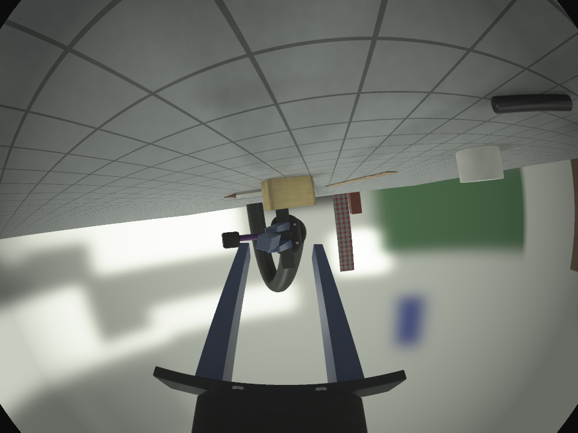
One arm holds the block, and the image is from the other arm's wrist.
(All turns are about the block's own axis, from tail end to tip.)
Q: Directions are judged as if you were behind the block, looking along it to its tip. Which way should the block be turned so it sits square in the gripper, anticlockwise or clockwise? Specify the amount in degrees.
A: Clockwise, 19 deg
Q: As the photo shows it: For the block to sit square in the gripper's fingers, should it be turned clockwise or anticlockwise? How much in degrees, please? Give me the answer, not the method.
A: Anticlockwise, 19 deg
